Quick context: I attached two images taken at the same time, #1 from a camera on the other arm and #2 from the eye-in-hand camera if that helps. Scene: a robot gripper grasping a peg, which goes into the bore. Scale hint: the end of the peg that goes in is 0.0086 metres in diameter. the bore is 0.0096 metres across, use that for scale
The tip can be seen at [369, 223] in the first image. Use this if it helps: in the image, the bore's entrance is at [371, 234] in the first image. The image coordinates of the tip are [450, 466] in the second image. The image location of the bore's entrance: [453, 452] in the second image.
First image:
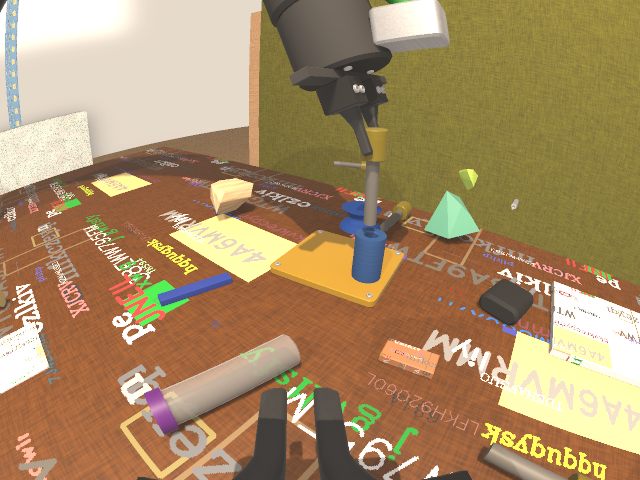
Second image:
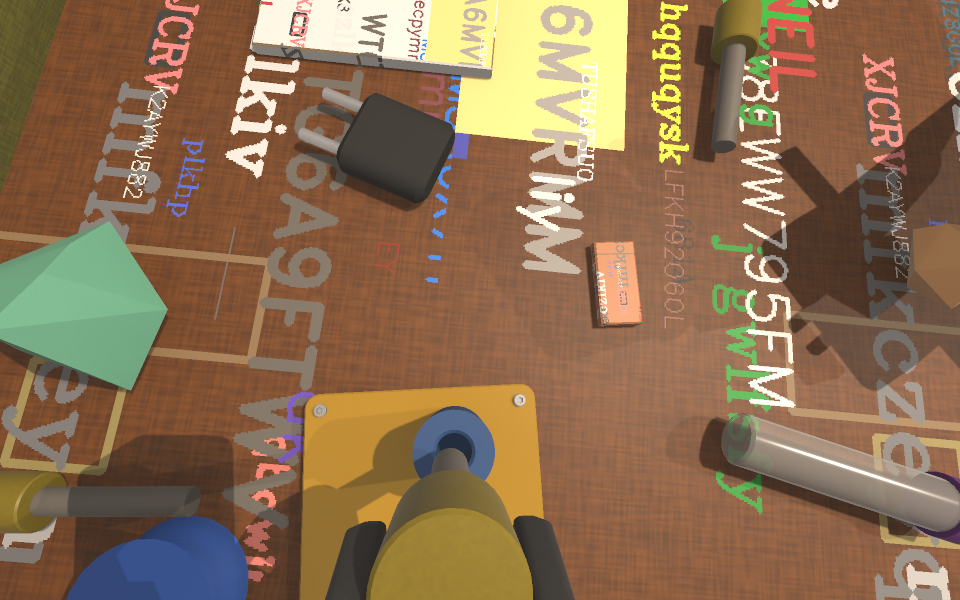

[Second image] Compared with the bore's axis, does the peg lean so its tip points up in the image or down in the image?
Up
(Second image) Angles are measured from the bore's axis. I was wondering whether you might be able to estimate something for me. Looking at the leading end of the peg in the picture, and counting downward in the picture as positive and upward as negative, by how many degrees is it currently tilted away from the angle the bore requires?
-2.7°
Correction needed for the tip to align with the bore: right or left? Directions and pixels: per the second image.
Right
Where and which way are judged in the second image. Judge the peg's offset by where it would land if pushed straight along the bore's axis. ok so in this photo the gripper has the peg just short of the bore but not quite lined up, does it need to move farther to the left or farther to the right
farther to the right
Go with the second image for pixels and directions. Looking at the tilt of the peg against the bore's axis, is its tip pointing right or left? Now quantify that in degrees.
1.0° left
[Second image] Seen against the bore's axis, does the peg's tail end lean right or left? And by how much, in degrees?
1.0° right
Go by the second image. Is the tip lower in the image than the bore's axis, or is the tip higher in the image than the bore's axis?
Lower
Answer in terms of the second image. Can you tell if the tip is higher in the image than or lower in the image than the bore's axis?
Lower
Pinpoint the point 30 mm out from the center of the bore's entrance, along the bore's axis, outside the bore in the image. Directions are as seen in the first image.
[376, 192]
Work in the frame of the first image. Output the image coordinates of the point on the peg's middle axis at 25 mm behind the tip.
[371, 188]
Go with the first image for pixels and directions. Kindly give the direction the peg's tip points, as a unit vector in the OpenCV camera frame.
[0.01, 0.89, 0.45]
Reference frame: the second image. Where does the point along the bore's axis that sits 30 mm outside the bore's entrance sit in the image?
[452, 472]
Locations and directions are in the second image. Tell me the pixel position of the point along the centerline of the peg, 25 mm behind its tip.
[450, 494]
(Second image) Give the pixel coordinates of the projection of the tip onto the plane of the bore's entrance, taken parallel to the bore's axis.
[450, 461]
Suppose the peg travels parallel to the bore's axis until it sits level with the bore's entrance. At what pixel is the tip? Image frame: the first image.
[368, 232]
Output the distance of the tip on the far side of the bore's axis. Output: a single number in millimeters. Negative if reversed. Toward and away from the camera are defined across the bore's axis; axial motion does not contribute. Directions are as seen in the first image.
1.6
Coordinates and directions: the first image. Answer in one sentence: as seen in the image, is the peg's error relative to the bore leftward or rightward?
Its error is leftward.
